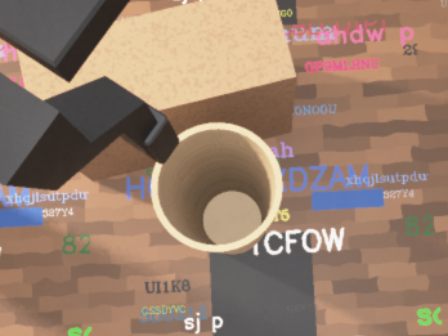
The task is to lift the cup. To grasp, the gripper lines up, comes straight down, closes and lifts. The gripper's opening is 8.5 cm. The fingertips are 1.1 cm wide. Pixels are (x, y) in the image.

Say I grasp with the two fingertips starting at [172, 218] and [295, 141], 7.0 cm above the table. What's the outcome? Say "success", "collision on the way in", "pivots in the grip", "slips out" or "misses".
collision on the way in
